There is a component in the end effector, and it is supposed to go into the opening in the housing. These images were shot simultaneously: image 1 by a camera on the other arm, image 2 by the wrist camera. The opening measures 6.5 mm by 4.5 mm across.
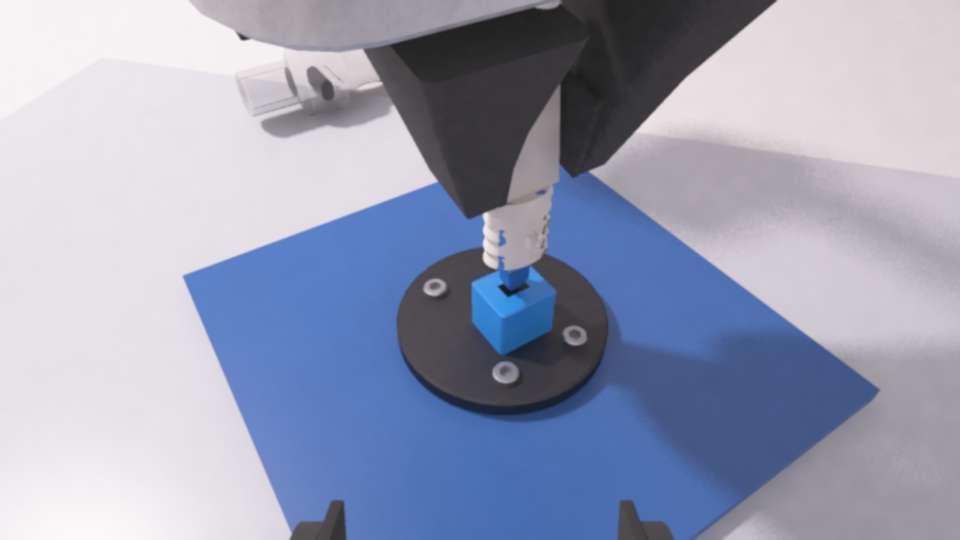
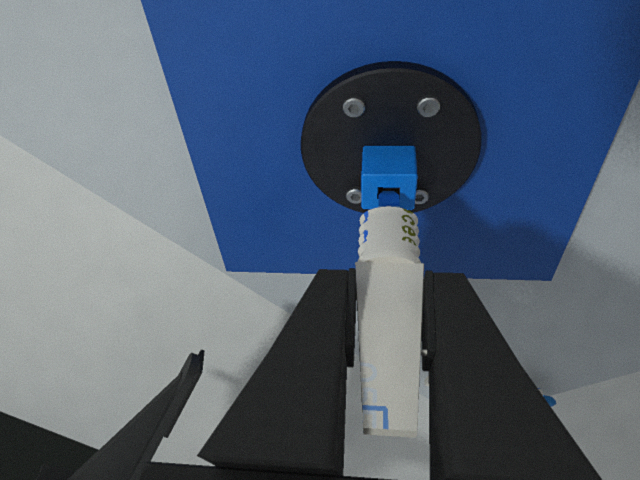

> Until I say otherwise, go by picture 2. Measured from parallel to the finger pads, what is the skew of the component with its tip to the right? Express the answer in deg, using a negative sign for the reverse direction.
0
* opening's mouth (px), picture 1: [513, 286]
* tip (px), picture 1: [513, 286]
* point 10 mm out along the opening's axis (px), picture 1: [515, 255]
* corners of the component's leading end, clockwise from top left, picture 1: [506, 286], [516, 281], [521, 286], [510, 291]
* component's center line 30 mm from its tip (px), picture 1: [519, 182]
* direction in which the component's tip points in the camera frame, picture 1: [0.00, 0.73, 0.69]
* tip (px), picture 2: [388, 193]
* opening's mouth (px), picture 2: [388, 193]
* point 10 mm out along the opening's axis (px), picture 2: [388, 217]
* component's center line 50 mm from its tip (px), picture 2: [389, 344]
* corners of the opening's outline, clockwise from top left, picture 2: [377, 187], [400, 187], [399, 199], [377, 198]
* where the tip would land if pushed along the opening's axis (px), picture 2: [388, 193]
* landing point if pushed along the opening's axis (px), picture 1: [513, 286]
